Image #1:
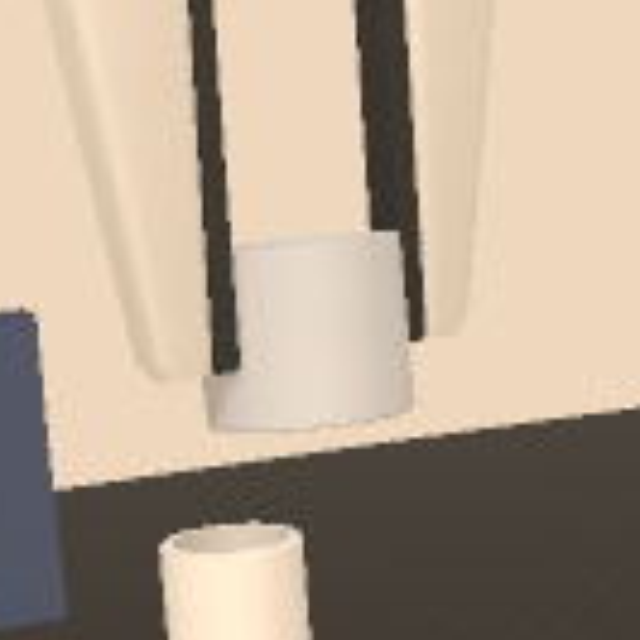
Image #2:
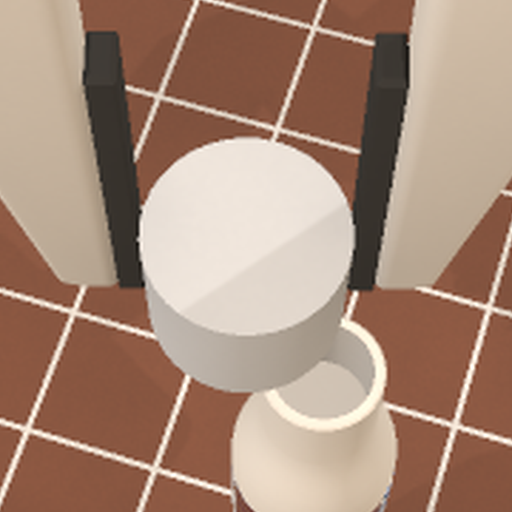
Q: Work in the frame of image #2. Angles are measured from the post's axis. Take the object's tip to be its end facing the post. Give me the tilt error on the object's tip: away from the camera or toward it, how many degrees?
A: Away from the camera, 3°
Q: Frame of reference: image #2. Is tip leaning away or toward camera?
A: away
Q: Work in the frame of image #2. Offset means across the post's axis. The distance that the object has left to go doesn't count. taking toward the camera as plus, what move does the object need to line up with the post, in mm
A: +2.6 mm
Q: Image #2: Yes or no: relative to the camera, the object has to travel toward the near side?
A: Yes
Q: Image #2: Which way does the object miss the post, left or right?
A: left
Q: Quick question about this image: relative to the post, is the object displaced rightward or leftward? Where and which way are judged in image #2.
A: It's displaced leftward.
